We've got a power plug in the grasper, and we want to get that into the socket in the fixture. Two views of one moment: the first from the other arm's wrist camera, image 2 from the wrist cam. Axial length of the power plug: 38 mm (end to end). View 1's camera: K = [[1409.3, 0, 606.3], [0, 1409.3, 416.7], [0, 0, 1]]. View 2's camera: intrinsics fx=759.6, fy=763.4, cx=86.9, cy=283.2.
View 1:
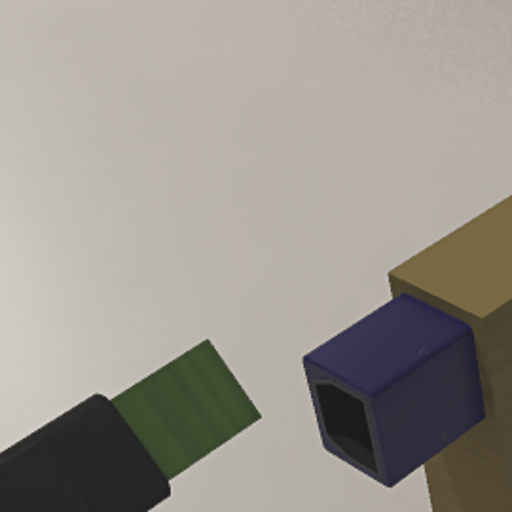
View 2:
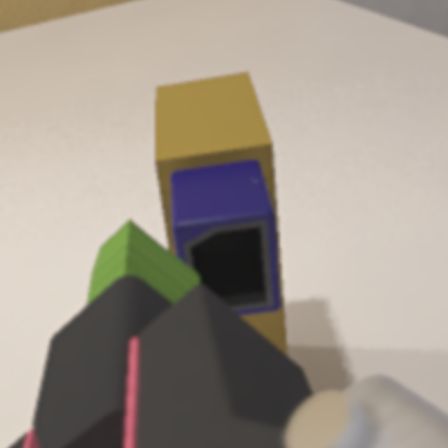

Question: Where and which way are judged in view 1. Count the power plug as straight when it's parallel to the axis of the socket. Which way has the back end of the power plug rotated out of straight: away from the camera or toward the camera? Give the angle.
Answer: Away from the camera, 3°

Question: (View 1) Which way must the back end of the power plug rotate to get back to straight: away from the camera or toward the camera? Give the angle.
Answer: Toward the camera, 3°

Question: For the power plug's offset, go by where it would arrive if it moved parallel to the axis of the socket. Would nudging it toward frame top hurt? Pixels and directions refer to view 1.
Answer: Yes

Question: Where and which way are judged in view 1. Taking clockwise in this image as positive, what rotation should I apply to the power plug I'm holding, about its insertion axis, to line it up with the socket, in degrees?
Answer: +38°

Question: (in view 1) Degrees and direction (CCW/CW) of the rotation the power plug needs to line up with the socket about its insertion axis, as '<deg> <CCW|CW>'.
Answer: 38 CW

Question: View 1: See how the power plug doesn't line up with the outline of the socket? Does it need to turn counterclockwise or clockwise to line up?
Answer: clockwise

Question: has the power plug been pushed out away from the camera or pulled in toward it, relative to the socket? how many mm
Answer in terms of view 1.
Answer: pushed out away from the camera, 4.3 mm

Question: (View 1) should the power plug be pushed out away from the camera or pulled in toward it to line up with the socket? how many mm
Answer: pulled in toward the camera, 4.3 mm
